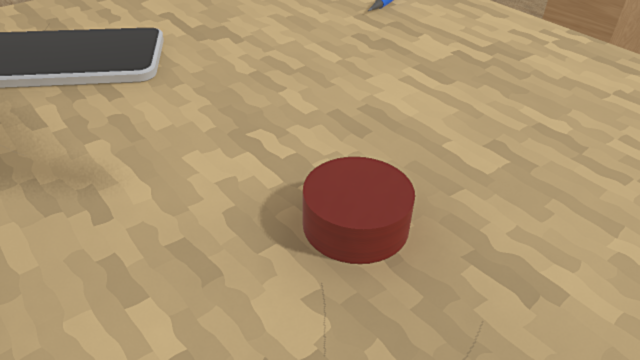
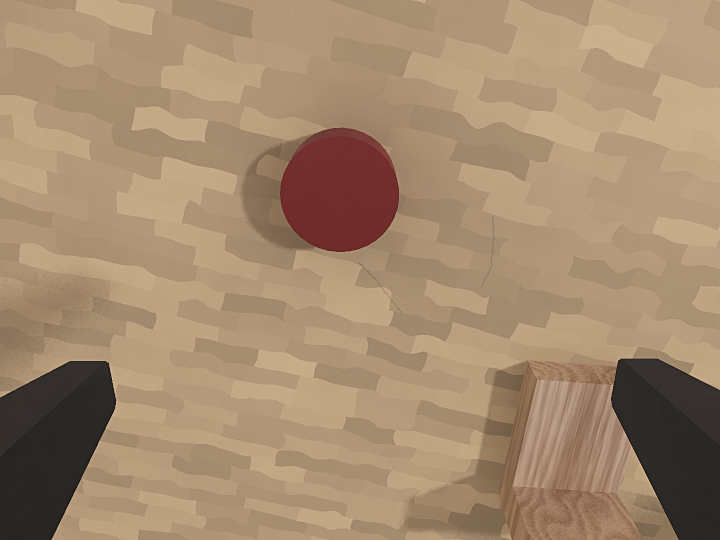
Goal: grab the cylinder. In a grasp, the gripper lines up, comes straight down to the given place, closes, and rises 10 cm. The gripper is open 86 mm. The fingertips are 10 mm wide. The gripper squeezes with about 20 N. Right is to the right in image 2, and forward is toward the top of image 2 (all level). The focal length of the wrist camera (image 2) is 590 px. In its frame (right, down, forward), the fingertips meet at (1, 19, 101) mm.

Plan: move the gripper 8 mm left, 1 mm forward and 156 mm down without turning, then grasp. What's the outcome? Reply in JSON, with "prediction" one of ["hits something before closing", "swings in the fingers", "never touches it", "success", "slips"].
{"prediction": "success"}
